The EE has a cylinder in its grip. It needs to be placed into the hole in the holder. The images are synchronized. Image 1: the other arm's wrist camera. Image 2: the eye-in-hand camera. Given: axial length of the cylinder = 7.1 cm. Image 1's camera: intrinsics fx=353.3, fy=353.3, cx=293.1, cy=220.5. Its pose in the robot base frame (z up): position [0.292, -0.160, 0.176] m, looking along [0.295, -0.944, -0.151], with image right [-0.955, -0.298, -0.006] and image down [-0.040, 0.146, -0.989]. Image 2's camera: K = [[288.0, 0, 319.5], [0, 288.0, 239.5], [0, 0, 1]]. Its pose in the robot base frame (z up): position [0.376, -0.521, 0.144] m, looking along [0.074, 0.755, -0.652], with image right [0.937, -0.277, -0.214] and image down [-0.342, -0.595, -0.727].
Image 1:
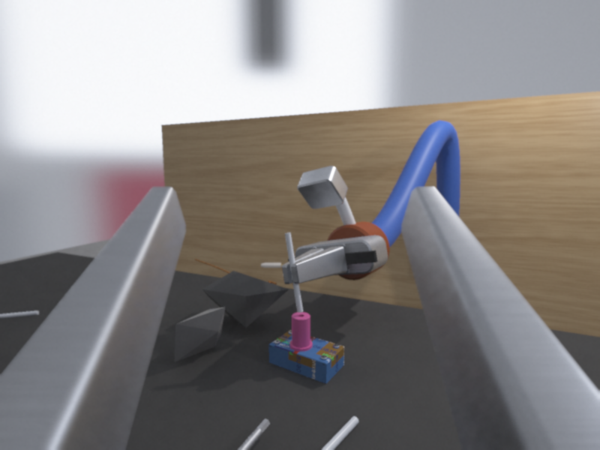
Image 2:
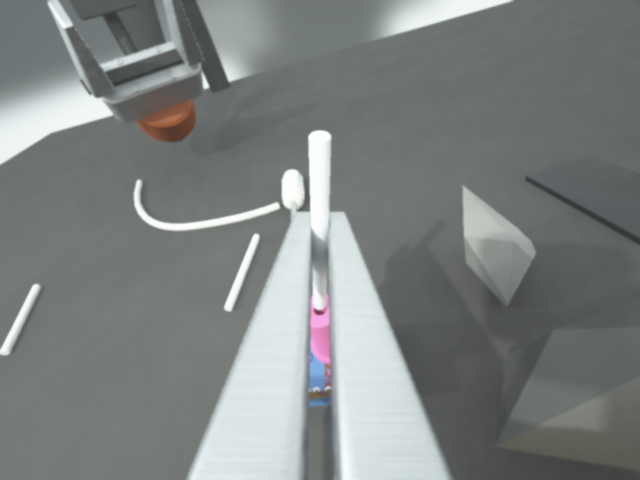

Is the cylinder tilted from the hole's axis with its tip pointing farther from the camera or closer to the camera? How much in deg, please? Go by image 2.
Farther, 6°
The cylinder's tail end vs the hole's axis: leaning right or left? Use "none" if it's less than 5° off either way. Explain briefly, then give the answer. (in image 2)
Tip at (320, 304)
50 mm back along its center line: (320, 207)
If it were straight, that would be at (283, 206)
The difference has a component of 32.8 px right
At about 3.42 px/mm, that's 32.8 / 3.42 = 9.6 mm
Its tail end leans asin(9.6 / 50) = 11° that way, so its tip points left
Answer: Right
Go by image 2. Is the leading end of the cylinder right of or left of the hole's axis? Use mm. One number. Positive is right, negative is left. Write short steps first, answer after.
Tip at (320, 304), hole at (320, 309)
Gap along the axis ≈ 3.2 mm
Pushed straight in, it lands at (321, 309)
Its miss has a component of 1.5 px right
Scale that way ≈ 2.41 px/mm
Offset = 1.5 / 2.41 = 0.6 mm
Answer: 0.6
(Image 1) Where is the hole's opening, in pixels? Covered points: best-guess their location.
(300, 315)
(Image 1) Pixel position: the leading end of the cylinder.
(300, 312)
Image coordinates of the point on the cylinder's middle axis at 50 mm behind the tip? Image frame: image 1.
(291, 256)
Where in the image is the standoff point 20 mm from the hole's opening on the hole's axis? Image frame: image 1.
(300, 294)
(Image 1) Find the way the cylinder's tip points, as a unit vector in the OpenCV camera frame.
[0.16, 0.99, -0.01]
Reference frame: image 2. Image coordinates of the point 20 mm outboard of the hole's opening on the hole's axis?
(308, 278)
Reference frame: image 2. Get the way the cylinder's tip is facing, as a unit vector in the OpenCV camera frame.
[0.00, 0.71, 0.70]
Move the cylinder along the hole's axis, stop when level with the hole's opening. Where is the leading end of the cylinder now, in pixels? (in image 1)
(300, 315)
